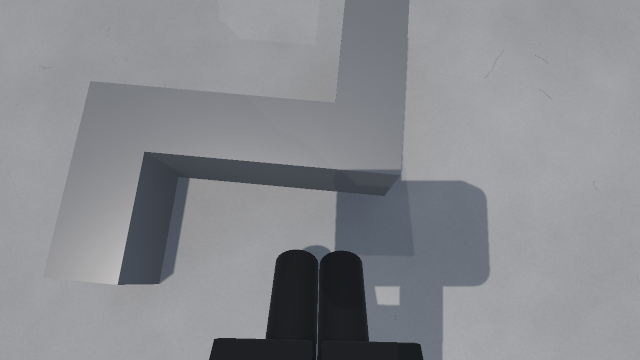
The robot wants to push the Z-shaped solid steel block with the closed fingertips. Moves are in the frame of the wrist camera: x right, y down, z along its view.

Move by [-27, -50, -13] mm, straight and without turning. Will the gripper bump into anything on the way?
No.

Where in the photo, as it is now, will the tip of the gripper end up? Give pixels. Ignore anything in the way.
[221, 94]

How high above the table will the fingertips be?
50 mm
